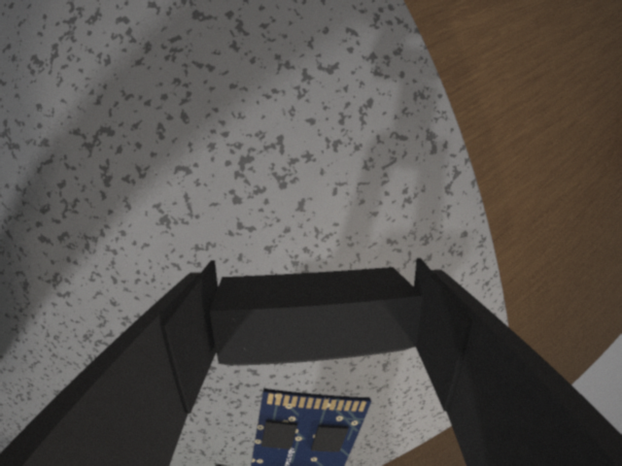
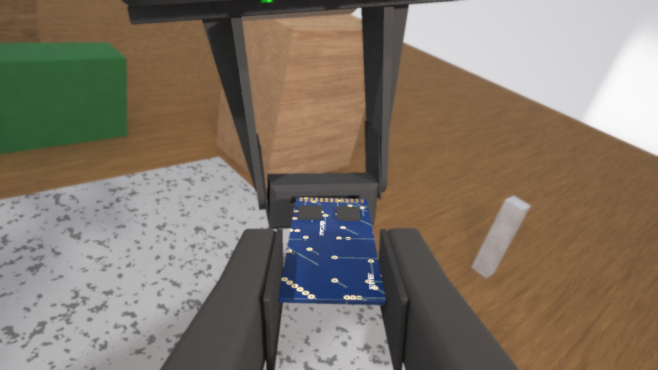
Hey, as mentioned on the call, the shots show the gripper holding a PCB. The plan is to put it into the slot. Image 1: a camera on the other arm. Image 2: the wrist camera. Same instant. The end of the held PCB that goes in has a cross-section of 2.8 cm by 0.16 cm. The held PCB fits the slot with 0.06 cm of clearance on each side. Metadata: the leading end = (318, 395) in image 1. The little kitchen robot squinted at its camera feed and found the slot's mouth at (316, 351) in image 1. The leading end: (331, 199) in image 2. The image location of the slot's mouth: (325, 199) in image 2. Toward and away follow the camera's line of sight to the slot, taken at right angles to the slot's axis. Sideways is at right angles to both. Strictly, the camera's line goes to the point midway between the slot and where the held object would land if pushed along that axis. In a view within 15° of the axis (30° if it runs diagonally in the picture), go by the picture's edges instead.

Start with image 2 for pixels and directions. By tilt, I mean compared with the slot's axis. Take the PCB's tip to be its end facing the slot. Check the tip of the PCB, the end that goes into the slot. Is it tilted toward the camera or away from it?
Away from it

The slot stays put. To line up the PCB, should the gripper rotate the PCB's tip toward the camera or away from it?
Rotate the tip 6° toward the camera.

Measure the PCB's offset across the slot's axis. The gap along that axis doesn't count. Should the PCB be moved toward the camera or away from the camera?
away from the camera

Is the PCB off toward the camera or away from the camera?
toward the camera

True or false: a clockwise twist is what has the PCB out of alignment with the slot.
False

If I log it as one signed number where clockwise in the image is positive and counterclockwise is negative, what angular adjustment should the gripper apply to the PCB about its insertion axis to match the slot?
2°

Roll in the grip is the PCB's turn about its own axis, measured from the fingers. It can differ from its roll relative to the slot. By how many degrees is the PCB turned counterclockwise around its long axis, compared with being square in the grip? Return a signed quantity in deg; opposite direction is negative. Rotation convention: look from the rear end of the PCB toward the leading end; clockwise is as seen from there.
-1

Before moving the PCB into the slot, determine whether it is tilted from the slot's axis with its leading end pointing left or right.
Right

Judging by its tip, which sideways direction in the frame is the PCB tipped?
Right

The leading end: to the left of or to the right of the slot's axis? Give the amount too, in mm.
Right, 2.1 mm

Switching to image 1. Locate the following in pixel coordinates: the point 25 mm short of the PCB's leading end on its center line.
(301, 455)

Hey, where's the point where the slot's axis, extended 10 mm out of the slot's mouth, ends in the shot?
(317, 382)

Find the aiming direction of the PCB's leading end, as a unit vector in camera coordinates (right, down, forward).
[0.19, -0.96, -0.22]

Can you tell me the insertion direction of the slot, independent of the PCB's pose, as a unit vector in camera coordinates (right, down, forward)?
[-0.02, -0.97, -0.24]

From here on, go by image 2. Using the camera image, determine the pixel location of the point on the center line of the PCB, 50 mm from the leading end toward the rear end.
(331, 266)

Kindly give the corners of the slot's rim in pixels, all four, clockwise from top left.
(291, 197), (359, 196), (358, 201), (291, 203)

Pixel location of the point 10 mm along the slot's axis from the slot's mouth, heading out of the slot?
(330, 209)

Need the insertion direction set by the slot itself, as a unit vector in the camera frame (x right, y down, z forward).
[-0.21, -0.36, 0.91]

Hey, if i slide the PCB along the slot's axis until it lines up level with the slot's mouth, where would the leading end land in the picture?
(326, 189)

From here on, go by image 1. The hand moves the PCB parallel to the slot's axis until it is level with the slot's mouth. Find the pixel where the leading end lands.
(318, 362)
